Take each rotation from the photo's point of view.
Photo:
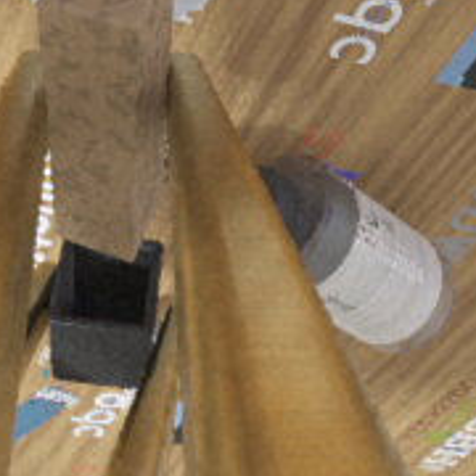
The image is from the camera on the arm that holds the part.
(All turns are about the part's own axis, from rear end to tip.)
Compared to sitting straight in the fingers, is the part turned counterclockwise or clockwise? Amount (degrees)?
Clockwise, 22°
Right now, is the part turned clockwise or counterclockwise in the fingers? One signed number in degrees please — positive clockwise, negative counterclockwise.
22
